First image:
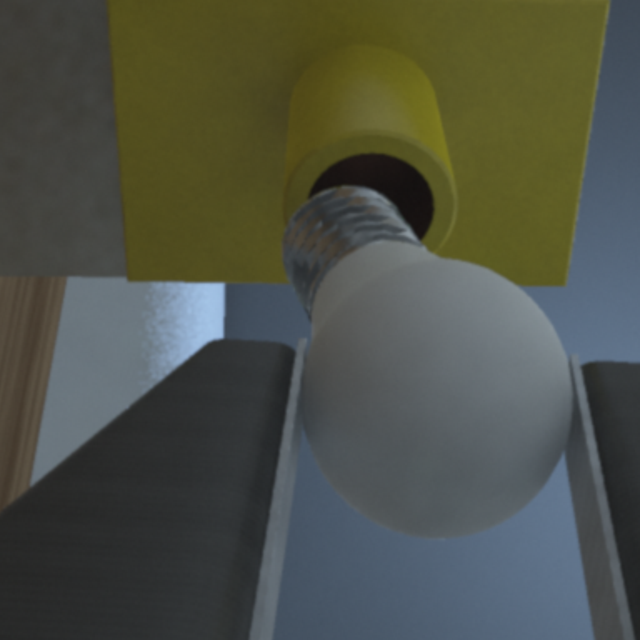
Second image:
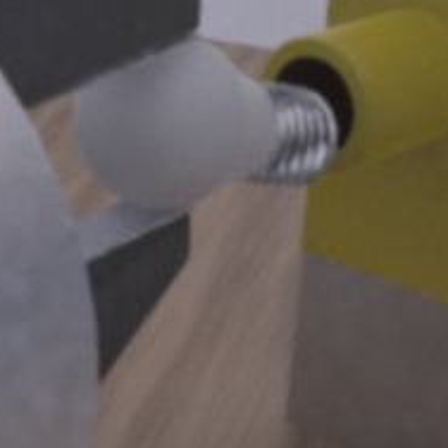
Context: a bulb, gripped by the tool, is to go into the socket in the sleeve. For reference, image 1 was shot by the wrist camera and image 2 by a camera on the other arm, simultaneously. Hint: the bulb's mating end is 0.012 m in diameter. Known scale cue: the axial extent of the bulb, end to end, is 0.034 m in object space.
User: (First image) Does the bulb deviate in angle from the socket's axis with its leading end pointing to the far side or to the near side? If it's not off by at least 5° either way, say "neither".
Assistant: neither
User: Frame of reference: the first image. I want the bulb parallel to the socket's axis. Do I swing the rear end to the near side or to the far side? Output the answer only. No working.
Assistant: Far side
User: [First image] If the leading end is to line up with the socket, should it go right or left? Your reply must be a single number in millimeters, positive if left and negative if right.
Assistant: -3.0
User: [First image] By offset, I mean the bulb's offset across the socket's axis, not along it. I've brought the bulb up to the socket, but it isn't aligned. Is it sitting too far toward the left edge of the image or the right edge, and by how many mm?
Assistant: The left edge, 3.0 mm
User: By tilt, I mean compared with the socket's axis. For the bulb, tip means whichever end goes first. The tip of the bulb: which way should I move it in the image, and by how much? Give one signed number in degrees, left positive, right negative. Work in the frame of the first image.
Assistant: -15.8°
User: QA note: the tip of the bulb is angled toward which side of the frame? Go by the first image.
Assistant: Left
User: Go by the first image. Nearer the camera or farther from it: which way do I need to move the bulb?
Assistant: Nearer the camera.
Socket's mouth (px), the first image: (370, 209)
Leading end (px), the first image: (340, 240)
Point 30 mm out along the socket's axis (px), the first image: (386, 427)
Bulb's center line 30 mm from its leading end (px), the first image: (463, 439)
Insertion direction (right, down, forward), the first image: [-0.06, -0.45, 0.89]
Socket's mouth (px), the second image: (312, 106)
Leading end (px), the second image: (298, 138)
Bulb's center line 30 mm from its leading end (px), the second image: (129, 114)
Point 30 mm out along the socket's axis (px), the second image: (150, 157)
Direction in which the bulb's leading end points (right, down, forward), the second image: [0.65, 0.14, 0.75]
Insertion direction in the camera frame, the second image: [0.63, -0.14, 0.76]
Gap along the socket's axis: 3.7 mm
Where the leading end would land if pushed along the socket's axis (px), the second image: (317, 132)
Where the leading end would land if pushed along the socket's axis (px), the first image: (340, 219)
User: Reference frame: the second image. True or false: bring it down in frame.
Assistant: False
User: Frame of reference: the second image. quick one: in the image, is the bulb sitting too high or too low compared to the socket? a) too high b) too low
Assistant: b
